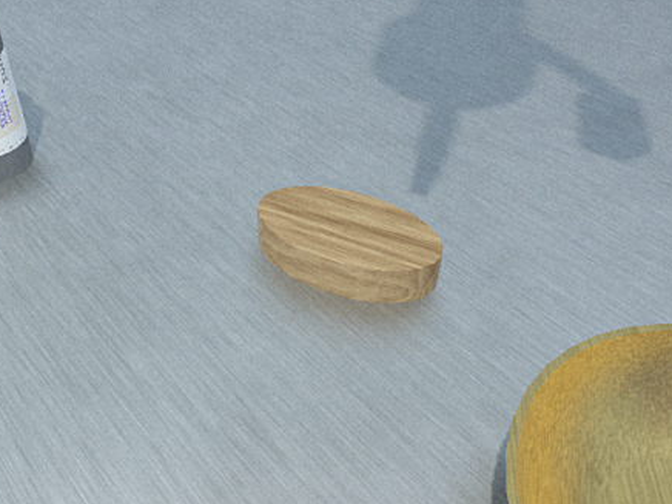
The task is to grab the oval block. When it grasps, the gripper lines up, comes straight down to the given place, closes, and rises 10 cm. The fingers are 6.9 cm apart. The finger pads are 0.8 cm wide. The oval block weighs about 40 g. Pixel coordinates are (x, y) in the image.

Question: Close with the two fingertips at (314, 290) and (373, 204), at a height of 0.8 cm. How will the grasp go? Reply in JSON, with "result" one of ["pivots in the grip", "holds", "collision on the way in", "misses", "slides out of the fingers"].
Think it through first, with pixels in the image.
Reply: Way in: clear.
The fingers overlap it by 1.1 cm from their tips.
Width at the pads: 5.0 cm
Once gripped, the pads press on it head-on.
Weight: about 40 g
Center of mass: (346, 241), 0.1 cm horizontally from the middle of where it's gripped
The pads can hold that.
Answer: {"result": "holds"}
